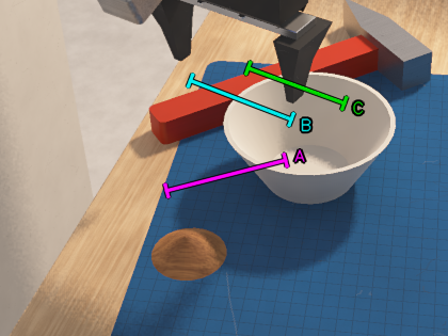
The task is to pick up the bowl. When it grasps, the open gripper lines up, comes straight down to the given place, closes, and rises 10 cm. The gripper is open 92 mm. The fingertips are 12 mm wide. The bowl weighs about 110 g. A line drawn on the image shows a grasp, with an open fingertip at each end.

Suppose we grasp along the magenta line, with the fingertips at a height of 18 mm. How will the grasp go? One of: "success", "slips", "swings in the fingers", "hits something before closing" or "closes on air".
swings in the fingers
